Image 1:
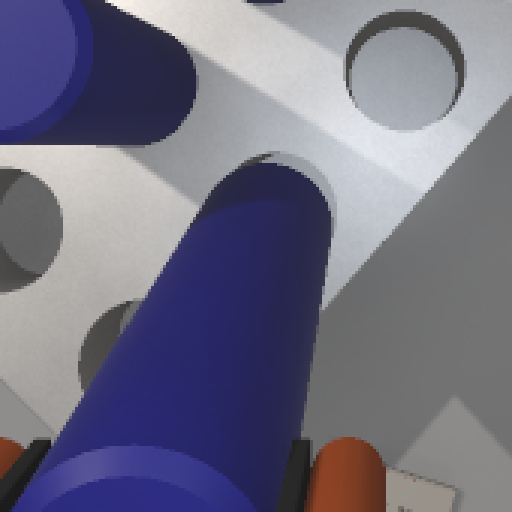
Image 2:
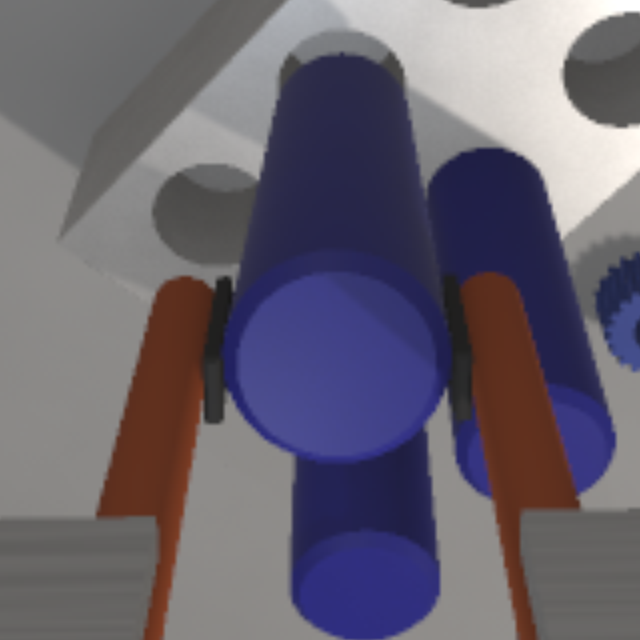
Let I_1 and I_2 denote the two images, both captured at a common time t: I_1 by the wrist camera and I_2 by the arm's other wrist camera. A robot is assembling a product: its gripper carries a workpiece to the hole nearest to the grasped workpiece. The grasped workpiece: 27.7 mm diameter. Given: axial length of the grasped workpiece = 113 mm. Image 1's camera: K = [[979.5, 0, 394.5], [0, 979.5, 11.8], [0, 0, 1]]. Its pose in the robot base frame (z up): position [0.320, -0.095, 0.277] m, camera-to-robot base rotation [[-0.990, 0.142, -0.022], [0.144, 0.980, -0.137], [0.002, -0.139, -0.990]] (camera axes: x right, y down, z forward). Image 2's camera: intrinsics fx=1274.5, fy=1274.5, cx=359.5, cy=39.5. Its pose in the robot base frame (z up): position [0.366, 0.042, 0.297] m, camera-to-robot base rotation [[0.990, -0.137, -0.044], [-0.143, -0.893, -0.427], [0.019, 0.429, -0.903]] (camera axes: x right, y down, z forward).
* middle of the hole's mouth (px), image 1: (276, 214)
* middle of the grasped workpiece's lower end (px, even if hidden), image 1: (267, 224)
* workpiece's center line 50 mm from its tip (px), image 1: (231, 322)
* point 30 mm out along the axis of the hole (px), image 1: (258, 224)
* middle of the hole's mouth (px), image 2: (341, 87)
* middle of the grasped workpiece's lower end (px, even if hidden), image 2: (342, 116)
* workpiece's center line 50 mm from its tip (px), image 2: (340, 195)
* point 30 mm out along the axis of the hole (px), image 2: (342, 158)
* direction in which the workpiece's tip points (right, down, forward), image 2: [-0.01, -0.20, 0.98]
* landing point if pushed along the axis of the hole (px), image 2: (341, 82)
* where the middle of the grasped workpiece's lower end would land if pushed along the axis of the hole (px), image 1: (276, 219)
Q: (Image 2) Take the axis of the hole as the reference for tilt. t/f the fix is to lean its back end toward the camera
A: false
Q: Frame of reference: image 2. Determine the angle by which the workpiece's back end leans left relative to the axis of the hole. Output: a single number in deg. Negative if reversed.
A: +1
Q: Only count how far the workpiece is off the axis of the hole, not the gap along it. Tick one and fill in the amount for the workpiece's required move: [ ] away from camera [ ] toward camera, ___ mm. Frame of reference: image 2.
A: Away from camera, 1 mm
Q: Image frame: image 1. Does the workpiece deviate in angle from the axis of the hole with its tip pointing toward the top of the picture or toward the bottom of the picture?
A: up
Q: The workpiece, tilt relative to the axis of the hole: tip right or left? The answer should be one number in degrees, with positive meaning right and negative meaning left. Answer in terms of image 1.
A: -1
